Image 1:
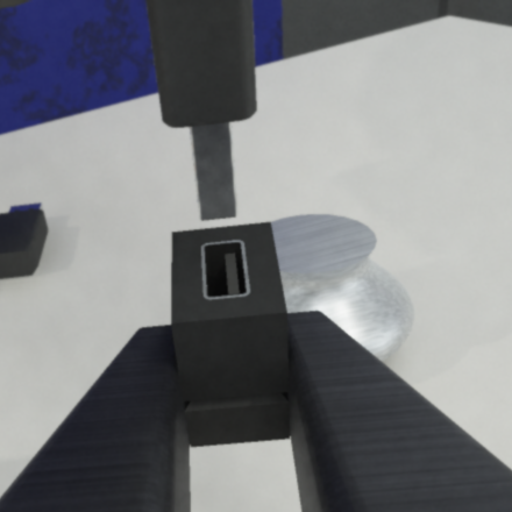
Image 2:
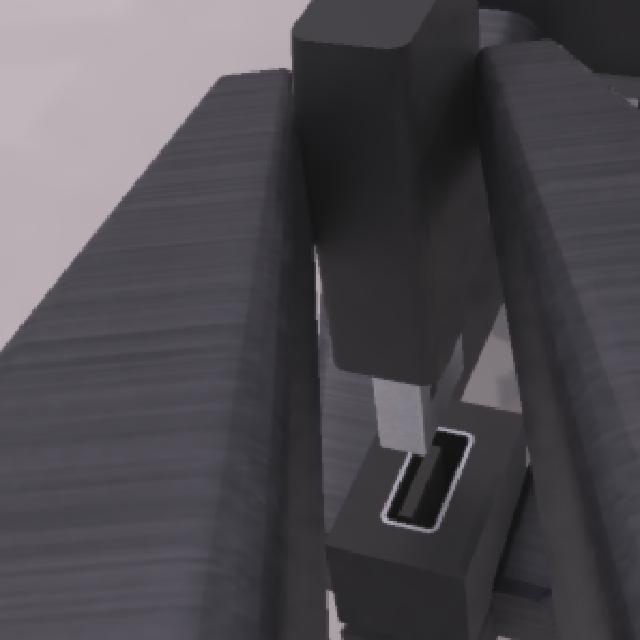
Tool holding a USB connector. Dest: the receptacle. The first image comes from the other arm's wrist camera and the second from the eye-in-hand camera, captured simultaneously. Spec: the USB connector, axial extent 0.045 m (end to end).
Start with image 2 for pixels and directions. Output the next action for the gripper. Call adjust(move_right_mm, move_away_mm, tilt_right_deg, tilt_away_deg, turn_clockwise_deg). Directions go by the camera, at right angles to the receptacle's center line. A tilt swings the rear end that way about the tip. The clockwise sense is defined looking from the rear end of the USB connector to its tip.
adjust(-0.2, 0.1, 0, 0, 0)
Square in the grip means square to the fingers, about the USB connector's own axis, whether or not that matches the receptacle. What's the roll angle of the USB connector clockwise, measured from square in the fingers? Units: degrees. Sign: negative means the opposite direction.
22.6
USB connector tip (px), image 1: (216, 195)
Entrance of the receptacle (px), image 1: (224, 268)
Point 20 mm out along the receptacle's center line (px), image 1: (211, 116)
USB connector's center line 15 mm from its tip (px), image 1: (205, 65)
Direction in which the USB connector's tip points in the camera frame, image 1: [0.11, 0.70, 0.71]
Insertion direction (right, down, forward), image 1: [0.11, 0.70, 0.71]
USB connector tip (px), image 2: (423, 406)
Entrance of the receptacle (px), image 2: (428, 477)
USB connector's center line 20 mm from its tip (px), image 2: (407, 247)
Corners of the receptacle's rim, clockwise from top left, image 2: (424, 427), (471, 437), (433, 530), (383, 519)
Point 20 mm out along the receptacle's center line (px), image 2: (414, 334)
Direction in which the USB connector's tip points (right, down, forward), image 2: [0.12, 0.74, 0.66]
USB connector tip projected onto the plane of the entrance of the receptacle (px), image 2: (430, 477)
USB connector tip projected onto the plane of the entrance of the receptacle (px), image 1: (223, 268)
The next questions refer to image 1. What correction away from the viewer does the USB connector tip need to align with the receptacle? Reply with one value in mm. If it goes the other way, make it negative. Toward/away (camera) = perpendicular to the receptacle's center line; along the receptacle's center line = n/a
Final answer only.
0
